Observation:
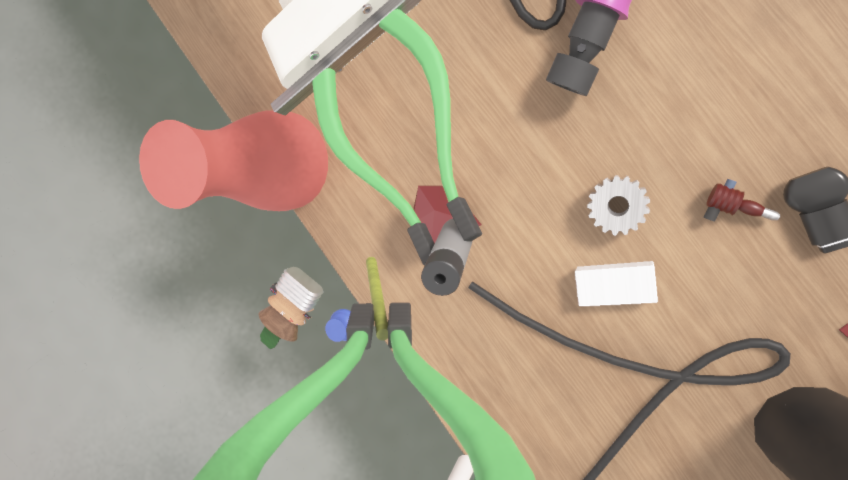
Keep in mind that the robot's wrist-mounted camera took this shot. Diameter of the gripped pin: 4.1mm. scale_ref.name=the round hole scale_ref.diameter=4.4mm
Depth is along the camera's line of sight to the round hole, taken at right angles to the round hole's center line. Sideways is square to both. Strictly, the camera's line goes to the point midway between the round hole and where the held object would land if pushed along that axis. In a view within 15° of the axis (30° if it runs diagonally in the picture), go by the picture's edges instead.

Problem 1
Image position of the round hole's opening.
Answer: [440, 279]

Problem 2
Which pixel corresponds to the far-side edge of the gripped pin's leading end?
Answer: [369, 266]

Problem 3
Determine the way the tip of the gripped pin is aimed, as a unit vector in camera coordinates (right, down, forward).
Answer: [-0.16, -0.39, 0.91]

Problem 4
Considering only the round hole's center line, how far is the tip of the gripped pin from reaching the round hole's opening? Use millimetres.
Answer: 0.8 mm

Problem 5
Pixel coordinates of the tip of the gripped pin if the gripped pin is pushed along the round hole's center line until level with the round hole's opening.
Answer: [371, 260]

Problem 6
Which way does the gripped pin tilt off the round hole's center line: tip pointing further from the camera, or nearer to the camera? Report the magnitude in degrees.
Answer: 10° further

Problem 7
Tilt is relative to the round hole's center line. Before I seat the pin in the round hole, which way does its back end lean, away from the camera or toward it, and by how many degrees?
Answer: Toward the camera, by 10 degrees.

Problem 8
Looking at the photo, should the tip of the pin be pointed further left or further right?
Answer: It should be pointed further right.

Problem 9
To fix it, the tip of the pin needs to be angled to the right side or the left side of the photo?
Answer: It needs to be angled to the right side.

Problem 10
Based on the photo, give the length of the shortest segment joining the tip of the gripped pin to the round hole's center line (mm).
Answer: 27.2
